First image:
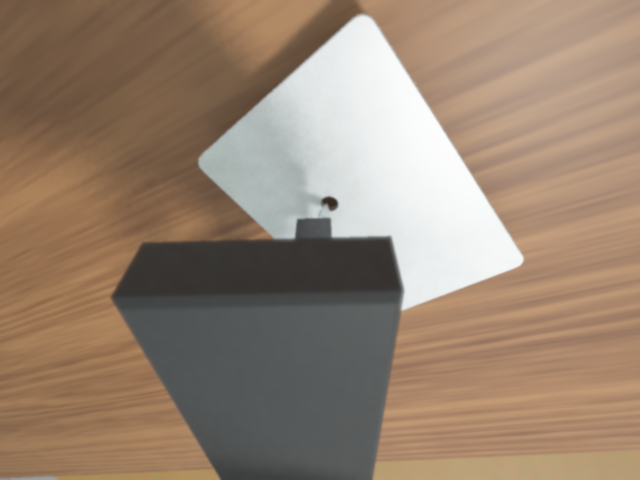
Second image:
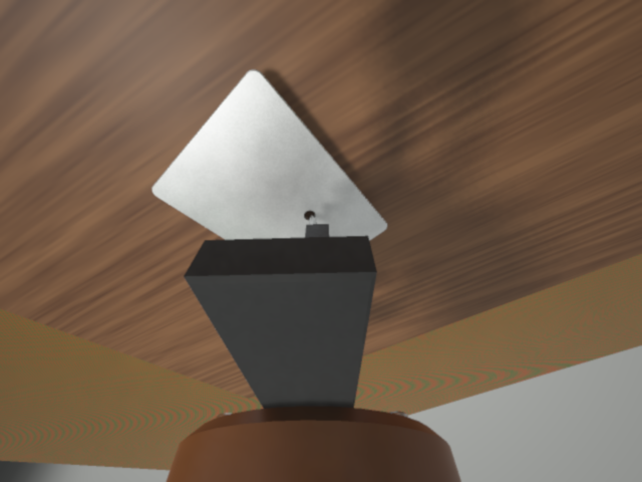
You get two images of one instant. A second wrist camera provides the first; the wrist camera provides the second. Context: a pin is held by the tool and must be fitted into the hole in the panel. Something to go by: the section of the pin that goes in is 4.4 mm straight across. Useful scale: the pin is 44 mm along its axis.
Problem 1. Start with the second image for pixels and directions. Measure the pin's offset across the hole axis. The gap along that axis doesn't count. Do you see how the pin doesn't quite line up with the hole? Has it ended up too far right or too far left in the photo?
It's ended up too far right.
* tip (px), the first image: [326, 204]
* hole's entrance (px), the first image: [329, 203]
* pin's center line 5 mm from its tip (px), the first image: [324, 211]
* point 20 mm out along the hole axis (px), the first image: [322, 236]
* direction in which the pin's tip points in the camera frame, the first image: [0.14, -0.64, 0.76]
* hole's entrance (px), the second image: [309, 215]
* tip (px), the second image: [311, 215]
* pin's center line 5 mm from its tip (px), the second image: [312, 220]
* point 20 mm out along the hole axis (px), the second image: [313, 236]
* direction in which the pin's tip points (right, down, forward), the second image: [-0.13, -0.63, 0.76]
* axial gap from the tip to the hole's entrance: 0 mm
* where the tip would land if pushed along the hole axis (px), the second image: [311, 215]
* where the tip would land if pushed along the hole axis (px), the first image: [326, 203]
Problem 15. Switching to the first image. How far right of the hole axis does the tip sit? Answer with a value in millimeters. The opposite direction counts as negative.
-1
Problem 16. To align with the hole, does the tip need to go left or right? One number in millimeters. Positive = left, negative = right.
-1
